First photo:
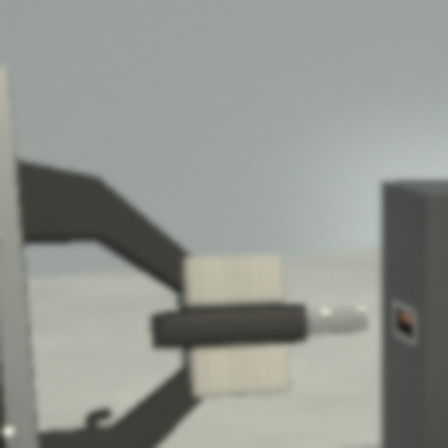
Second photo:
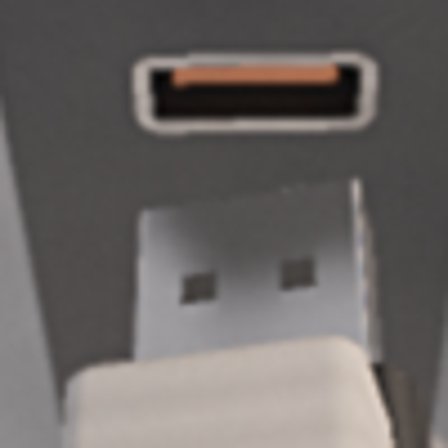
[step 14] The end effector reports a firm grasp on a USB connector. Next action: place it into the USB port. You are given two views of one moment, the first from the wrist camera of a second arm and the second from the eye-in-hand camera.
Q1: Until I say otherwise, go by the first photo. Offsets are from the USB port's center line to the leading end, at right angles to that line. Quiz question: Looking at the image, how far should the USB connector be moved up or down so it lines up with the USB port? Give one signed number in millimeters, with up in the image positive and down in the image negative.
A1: -1 mm

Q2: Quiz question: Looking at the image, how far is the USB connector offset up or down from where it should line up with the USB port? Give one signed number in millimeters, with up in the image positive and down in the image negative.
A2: +1 mm
